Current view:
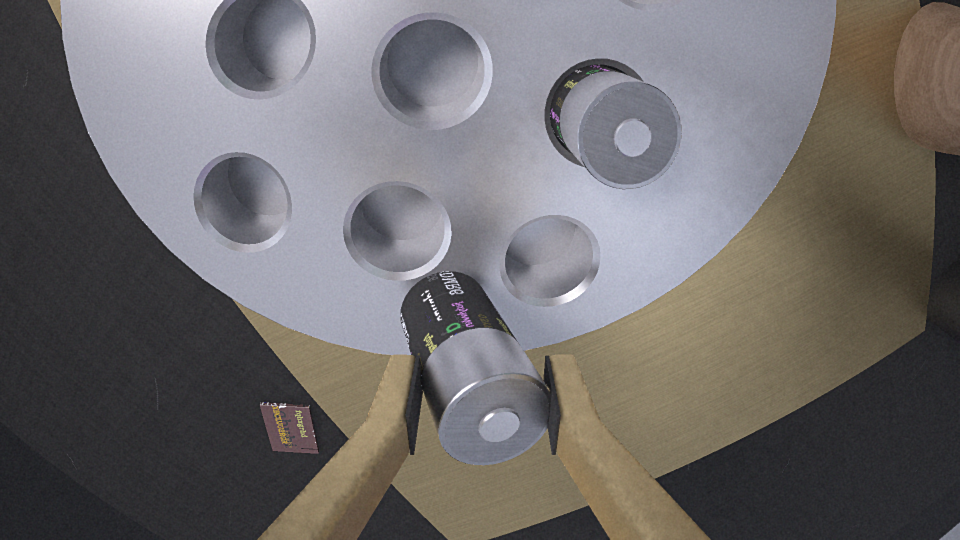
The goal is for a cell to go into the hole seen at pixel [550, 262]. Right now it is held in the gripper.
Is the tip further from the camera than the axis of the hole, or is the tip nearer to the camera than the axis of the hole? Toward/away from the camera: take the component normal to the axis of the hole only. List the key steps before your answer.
Tip at (444, 311), hole at (550, 262)
Gap along the axis ≈ 9.2 mm
Pushed straight in, it lands at (443, 294)
Its miss has a component of 8.6 px further from the camera
Scale that way ≈ 2.86 px/mm
Offset = 8.6 / 2.86 = 3.0 mm
Answer: Further

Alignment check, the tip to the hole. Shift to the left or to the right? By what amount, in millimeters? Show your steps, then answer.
Tip at (444, 311), hole at (550, 262)
Gap along the axis ≈ 9.2 mm
Pushed straight in, it lands at (443, 294)
Its miss has a component of 112.0 px to the left
Scale that way ≈ 3.31 px/mm
Offset = 112.0 / 3.31 = 33.8 mm
Answer: 33.8 mm right

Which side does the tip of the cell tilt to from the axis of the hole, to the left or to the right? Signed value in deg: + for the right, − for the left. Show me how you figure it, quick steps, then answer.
Tip at (444, 311)
50 mm back along its center line: (498, 423)
If it were straight, that would be at (449, 438)
The difference has a component of 50.7 px to the right
At about 4.68 px/mm, that's 50.7 / 4.68 = 10.8 mm
Its tail end leans asin(10.8 / 50) = 12° that way, so its tip points to the left
Answer: -12

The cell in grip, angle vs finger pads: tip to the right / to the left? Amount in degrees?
17° left
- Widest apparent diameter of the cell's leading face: 89 px
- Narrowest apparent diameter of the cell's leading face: 75 px
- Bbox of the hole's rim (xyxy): [506, 221, 594, 301]
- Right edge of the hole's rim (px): (594, 253)
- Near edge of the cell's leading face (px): (433, 273)
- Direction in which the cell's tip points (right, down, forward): [-0.29, -0.41, 0.87]
